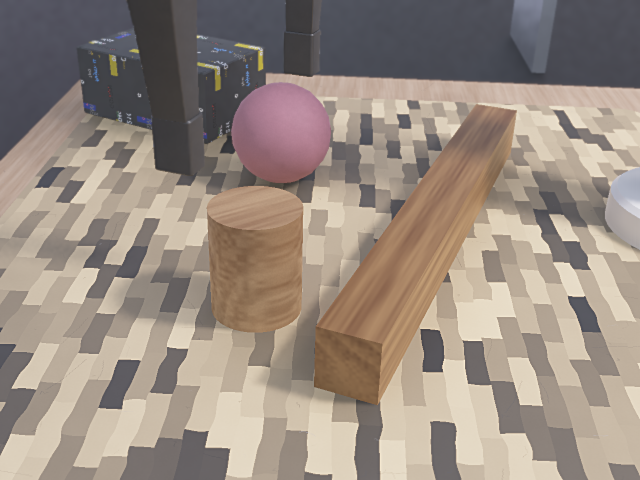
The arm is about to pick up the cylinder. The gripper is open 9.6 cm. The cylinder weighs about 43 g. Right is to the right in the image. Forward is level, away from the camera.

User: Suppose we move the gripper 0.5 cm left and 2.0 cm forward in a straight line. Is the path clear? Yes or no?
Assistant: Yes
